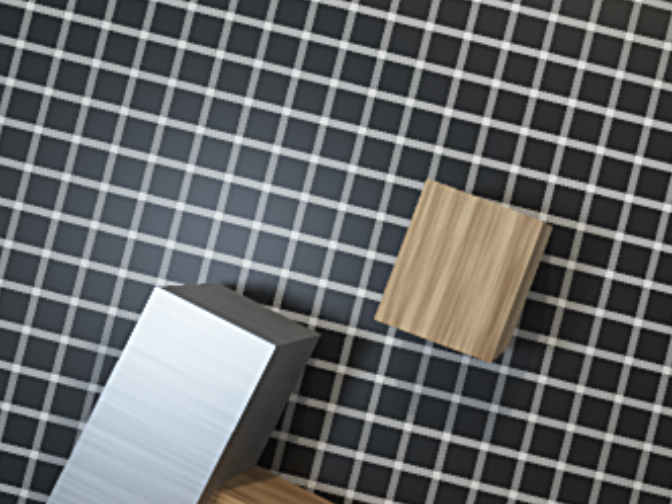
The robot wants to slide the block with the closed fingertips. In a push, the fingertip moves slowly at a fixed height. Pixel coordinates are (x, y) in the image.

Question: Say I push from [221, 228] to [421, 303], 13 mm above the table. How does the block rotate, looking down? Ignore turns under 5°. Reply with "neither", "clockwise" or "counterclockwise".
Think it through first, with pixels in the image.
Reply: In the image, it goes mostly right.
The center of mass is at [470, 269].
The push's line passes below the center of mass.
Pushing right, below the center of mass, turns it counterclockwise.
Answer: counterclockwise
